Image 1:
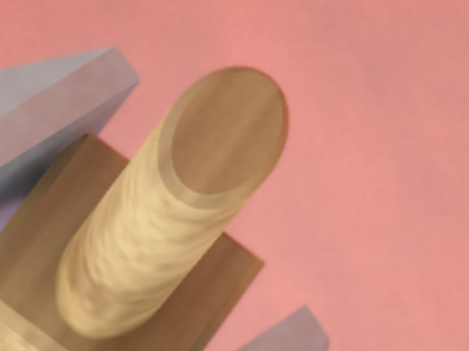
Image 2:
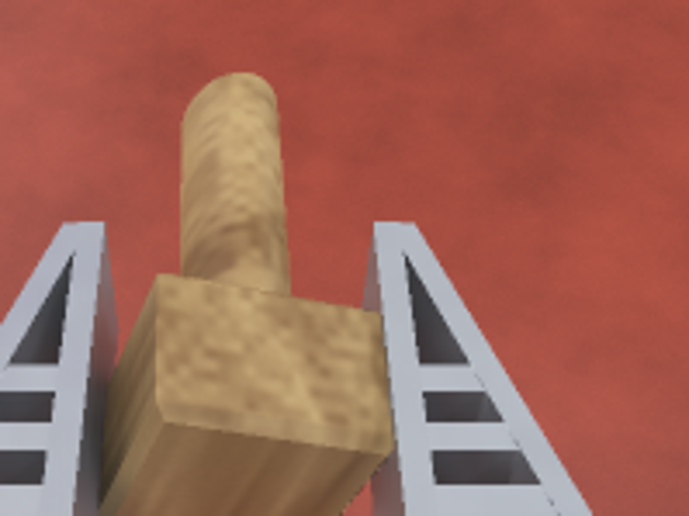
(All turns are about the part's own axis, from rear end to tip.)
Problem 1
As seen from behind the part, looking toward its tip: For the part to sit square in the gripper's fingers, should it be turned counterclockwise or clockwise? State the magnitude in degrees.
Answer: counterclockwise, 18.5°
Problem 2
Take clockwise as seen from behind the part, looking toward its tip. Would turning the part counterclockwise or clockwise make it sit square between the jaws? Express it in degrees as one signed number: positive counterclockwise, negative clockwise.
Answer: 18.5
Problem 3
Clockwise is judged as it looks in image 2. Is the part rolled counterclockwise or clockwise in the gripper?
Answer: clockwise
